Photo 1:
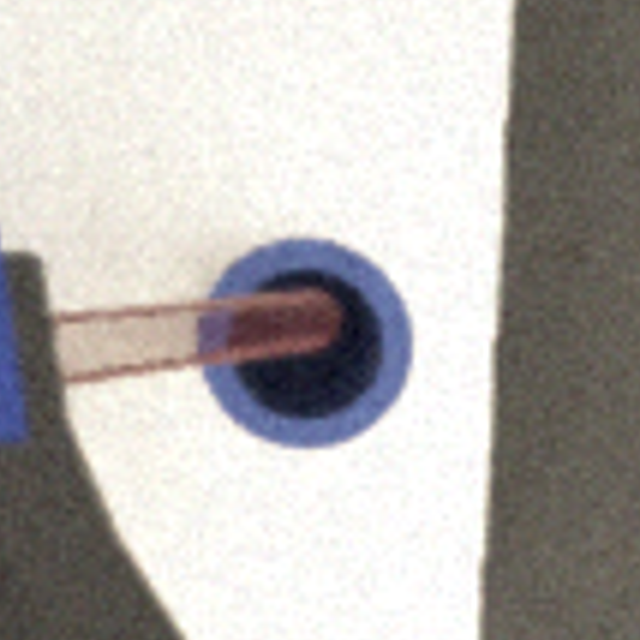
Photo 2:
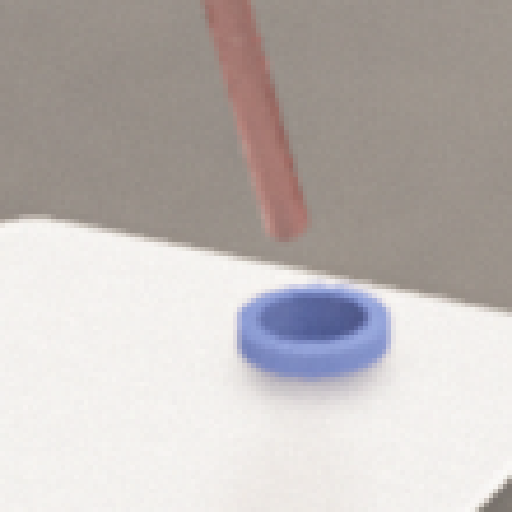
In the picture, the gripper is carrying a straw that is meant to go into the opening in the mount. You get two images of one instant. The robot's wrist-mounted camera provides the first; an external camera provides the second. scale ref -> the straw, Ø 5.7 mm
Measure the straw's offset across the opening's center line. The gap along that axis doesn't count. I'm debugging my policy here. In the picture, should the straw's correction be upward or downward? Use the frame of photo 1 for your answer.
Downward

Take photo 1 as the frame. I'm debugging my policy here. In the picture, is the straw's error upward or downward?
Upward

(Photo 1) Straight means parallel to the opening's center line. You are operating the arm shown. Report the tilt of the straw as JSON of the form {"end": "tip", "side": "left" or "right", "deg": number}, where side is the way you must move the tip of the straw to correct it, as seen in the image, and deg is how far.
{"end": "tip", "side": "left", "deg": 22}

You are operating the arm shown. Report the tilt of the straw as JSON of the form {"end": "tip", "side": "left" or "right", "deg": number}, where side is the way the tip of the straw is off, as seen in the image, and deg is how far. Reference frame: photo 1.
{"end": "tip", "side": "right", "deg": 22}
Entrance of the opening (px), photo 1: (305,344)
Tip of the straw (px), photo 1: (311,319)
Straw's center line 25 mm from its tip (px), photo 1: (214,331)
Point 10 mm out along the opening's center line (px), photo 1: (309,351)
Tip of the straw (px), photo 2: (288,225)
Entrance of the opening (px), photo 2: (313,317)
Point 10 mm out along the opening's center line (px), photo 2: (311,250)
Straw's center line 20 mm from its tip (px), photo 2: (257,116)
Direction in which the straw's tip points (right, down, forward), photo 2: [0.16, 0.56, 0.81]
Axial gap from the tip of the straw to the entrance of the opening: 13.0 mm
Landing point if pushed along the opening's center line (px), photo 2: (291,313)
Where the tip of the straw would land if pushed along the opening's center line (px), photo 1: (305,312)

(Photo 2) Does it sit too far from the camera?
Yes.

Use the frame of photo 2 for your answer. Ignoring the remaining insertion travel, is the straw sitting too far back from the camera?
Yes.
